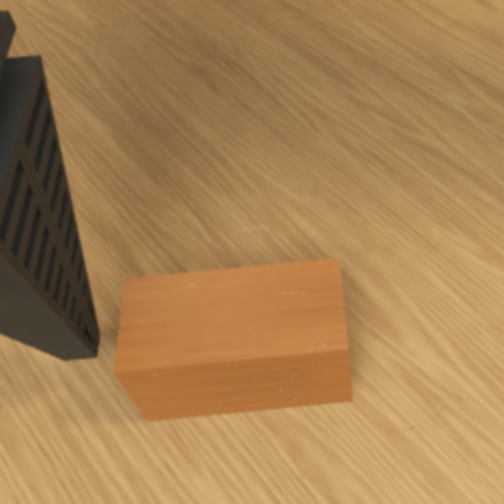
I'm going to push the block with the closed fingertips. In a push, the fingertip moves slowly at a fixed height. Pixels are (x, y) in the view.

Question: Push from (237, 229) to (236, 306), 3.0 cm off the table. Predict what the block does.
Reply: It slides along with almost no turn.
